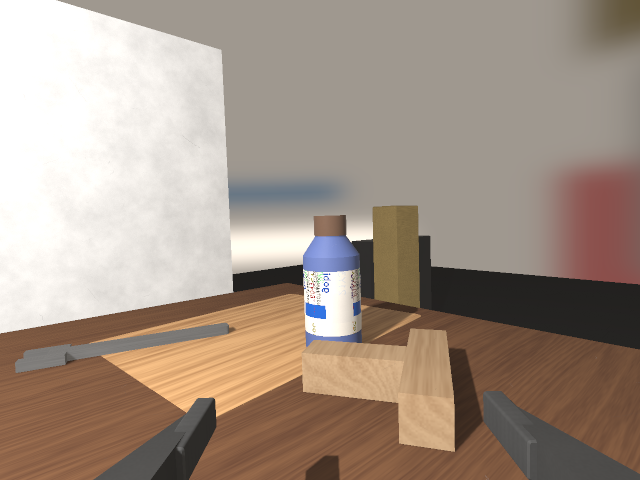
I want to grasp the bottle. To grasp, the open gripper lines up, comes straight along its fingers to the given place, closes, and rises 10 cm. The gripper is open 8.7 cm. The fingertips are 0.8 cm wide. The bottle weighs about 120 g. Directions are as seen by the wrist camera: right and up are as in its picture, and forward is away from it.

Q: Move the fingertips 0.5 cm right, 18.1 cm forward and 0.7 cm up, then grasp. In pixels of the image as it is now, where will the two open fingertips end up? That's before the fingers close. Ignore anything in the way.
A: (284, 300) and (389, 296)

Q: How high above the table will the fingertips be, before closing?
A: 4.4 cm

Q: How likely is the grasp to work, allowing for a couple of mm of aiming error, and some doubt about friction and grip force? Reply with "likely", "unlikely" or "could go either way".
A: unlikely
